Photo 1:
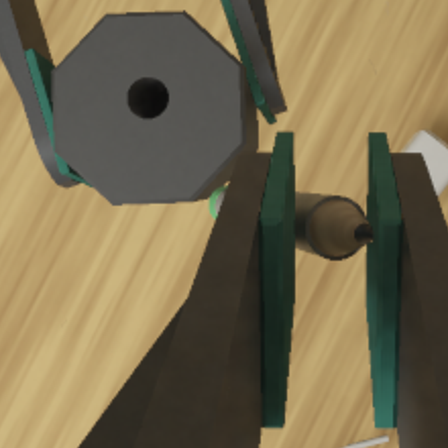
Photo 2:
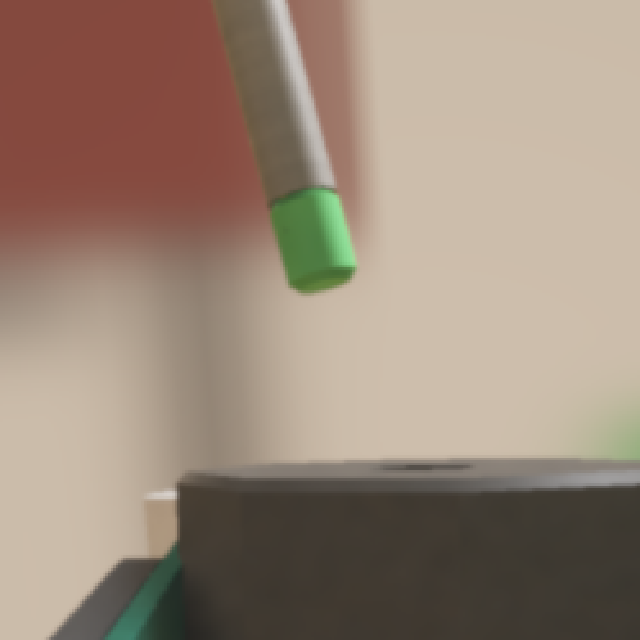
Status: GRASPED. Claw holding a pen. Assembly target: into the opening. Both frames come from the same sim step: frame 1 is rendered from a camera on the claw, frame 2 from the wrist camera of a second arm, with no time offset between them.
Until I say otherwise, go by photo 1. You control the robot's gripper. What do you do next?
Tilt the pen's rear end 15 degrees left, pivoting on its leading end. Move the pen 21 mm left and 24 mm toward the top of the picture. Then guide it straight in.
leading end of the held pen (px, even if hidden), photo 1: (227, 204)
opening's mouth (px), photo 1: (147, 98)
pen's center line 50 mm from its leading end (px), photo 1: (275, 215)
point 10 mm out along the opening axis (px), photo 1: (139, 94)
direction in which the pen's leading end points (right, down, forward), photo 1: [-0.26, 0.01, 0.96]
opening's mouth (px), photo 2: (423, 467)
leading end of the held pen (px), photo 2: (325, 285)
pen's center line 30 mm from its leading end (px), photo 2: (258, 36)
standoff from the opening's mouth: 20 mm
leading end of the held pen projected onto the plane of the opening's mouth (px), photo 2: (329, 458)
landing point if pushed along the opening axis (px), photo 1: (236, 201)
